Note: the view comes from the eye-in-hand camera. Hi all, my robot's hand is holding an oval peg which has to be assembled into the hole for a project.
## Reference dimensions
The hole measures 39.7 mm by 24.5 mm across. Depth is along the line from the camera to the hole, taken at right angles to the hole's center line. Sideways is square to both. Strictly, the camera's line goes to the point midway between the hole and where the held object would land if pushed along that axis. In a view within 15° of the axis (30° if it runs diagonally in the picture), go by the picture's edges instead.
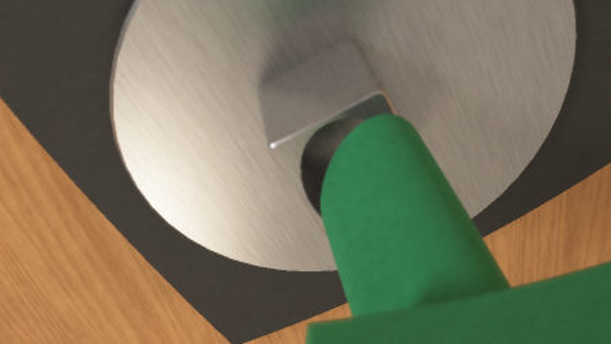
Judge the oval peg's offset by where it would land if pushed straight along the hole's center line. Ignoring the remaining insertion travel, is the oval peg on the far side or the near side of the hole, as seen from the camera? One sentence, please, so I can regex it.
It is on the near side.
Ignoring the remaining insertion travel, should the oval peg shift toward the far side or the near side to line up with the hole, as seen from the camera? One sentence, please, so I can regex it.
It should shift toward the far side.
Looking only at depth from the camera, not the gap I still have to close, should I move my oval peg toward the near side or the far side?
Toward the far side.
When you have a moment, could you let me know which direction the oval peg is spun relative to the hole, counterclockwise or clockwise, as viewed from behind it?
Clockwise
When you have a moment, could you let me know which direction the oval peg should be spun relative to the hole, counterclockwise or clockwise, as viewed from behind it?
Counterclockwise
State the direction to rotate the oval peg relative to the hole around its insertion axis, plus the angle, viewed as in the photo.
counterclockwise, 28.8°
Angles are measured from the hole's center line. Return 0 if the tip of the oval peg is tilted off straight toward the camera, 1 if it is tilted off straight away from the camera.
1
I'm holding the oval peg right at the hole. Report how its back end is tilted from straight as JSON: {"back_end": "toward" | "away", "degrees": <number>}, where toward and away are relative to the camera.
{"back_end": "toward", "degrees": 2.8}
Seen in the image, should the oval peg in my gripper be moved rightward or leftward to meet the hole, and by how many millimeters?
Leftward, 1.9 mm
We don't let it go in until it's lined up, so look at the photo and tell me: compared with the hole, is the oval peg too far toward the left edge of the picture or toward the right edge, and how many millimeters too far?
Toward the right edge, 1.9 mm
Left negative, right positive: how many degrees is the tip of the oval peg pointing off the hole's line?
-2.2°
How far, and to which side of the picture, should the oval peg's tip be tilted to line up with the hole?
2.2° to the right
